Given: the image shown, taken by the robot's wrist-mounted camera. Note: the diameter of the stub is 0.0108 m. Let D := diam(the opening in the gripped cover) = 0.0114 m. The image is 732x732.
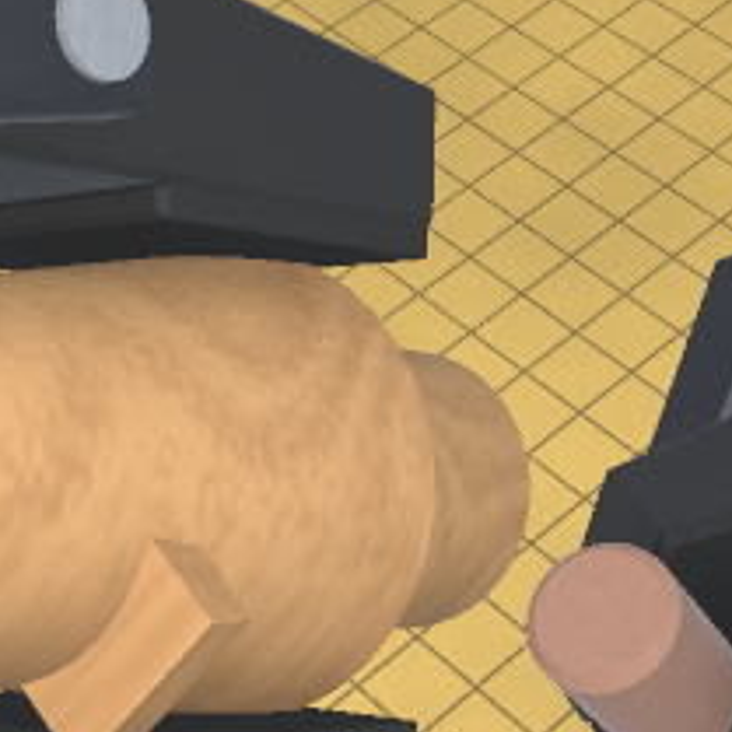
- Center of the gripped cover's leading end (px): x=407, y=489
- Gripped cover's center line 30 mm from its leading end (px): x=94, y=482
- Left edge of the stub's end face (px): x=533, y=625
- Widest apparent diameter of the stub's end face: 136 px
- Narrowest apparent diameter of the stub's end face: 120 px
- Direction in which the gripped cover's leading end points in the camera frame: [0.56, 0.02, 0.83]
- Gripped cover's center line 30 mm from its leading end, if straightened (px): x=153, y=240
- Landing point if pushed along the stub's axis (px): x=524, y=603
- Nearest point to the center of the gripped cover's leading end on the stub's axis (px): x=487, y=496
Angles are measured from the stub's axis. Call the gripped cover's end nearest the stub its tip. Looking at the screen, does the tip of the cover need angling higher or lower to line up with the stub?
Lower
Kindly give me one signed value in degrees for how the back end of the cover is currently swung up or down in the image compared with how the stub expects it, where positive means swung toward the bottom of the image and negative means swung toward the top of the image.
+21°
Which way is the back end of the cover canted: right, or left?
It's canted left.
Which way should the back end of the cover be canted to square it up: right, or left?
It should be canted right.
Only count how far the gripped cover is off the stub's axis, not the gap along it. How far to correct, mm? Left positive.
-5.0 mm
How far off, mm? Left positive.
5.0 mm
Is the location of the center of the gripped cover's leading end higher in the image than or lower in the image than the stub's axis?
Higher
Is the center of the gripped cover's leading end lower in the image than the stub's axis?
No
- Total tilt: 23°
